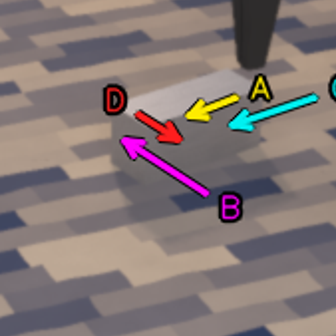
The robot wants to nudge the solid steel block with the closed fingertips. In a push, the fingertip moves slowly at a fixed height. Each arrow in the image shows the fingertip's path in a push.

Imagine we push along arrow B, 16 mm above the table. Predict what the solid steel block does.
It slides, and turns clockwise by about 30° (seen from above).
